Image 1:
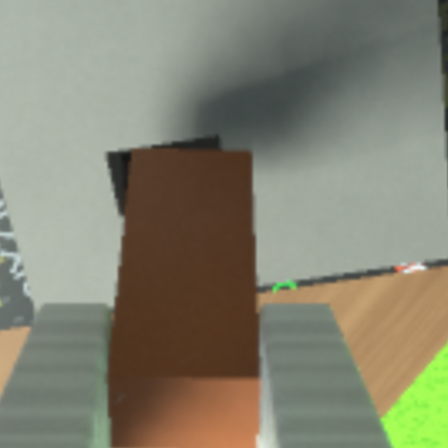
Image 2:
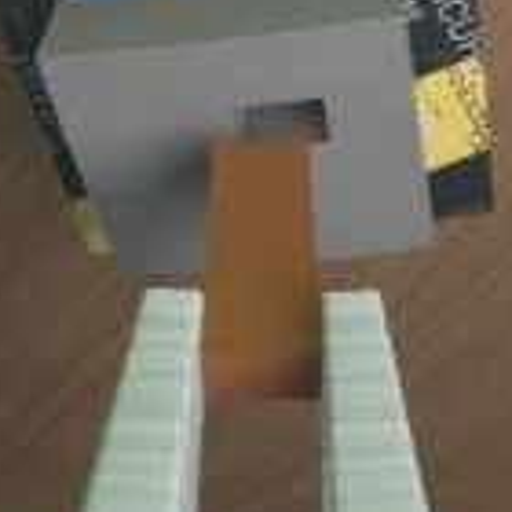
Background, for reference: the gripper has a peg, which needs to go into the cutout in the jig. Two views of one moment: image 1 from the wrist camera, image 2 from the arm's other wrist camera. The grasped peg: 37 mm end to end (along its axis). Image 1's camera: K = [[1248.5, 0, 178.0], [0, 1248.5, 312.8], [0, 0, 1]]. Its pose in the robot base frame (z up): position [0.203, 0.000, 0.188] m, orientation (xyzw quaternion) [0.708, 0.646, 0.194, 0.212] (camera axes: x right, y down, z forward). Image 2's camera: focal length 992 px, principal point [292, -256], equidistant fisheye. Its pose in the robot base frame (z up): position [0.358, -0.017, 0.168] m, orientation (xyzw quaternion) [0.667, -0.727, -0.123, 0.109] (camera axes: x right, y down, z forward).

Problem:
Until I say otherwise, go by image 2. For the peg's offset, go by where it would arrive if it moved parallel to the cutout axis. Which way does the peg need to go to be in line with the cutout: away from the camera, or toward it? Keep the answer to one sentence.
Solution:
It needs to go toward the camera.
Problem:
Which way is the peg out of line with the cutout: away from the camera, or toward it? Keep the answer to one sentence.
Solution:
It is out of line away from the camera.
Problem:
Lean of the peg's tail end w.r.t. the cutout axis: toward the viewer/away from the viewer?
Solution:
Toward
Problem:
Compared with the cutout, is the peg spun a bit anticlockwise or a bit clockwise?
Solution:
clockwise
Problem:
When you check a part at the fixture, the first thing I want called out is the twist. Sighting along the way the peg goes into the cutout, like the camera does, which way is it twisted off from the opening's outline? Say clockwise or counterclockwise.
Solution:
clockwise
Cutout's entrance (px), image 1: [168, 177]
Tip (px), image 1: [191, 182]
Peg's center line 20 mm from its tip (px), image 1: [187, 292]
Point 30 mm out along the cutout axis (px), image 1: [166, 326]
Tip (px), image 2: [262, 165]
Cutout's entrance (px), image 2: [281, 125]
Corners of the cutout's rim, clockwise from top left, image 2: [229, 108], [323, 97], [331, 141], [241, 151]
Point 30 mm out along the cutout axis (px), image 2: [277, 289]
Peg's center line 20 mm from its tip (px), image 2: [261, 268]
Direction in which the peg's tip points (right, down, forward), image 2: [-0.02, -0.26, 0.96]
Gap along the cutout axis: 6 mm
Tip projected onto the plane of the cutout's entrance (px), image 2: [263, 137]
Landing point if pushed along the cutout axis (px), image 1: [191, 158]
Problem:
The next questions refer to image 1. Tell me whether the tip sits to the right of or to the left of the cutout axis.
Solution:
Right
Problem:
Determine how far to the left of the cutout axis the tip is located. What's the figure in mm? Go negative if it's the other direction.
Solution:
-3
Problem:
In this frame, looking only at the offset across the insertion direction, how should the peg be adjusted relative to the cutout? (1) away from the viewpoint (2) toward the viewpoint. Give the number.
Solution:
1
